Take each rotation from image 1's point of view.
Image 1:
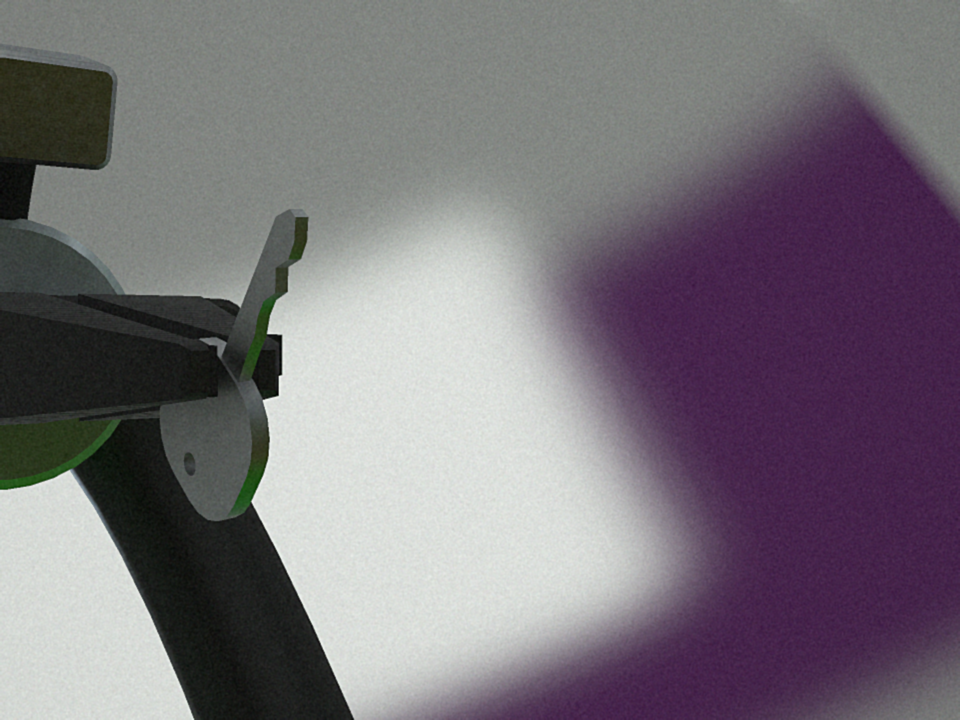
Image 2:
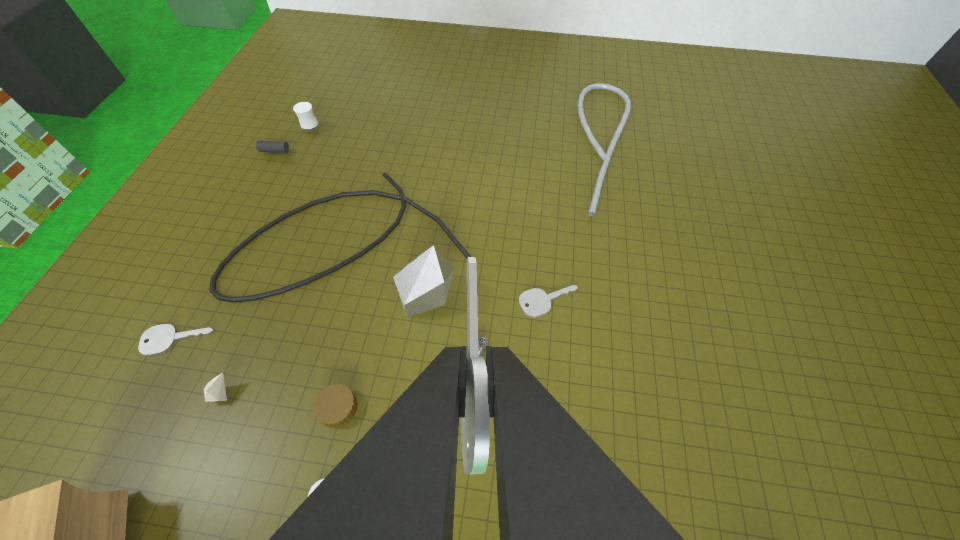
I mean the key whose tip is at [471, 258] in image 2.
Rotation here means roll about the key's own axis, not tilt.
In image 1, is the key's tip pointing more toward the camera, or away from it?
Toward

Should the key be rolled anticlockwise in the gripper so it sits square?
No
